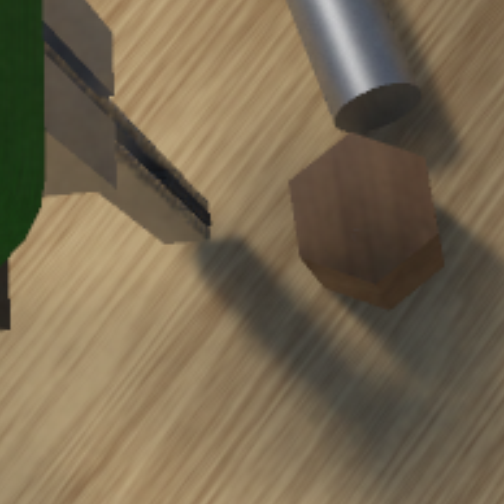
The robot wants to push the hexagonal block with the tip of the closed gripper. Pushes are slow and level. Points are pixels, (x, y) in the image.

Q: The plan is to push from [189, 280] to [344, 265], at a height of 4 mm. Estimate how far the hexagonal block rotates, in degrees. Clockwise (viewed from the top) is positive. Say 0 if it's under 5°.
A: -8
